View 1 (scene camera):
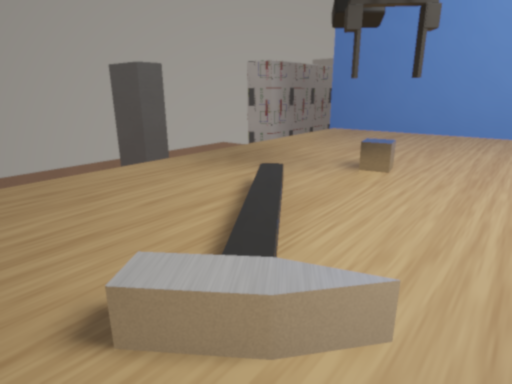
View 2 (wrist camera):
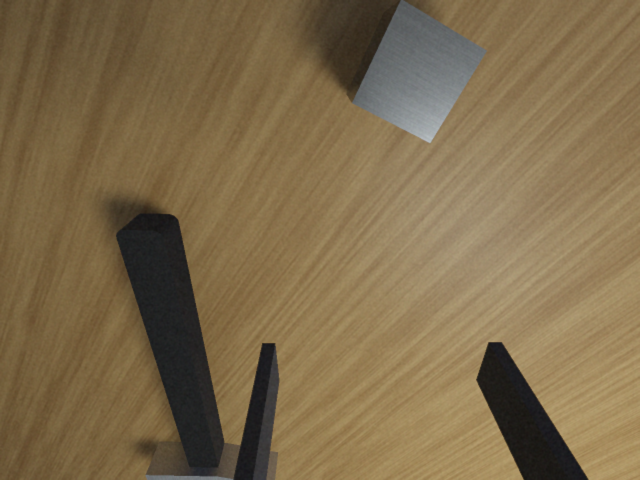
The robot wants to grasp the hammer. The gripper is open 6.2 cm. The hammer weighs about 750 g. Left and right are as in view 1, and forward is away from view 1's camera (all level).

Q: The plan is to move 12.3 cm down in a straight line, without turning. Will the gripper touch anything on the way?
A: Yes
